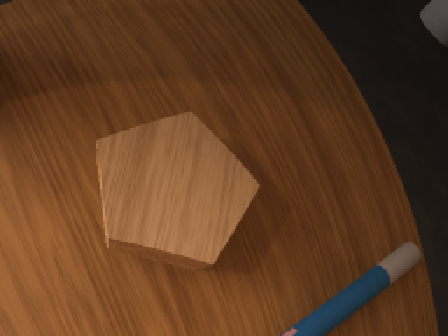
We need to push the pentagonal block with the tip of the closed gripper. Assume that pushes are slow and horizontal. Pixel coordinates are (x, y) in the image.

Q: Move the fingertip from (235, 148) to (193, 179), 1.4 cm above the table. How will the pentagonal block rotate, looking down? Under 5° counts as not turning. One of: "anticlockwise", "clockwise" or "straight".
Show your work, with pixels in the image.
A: In the image, it goes mostly left.
The center of mass is at (169, 194).
The push's line passes through the center of mass.
Pushing left, through the center of mass, slides it with almost no turn.
Answer: straight
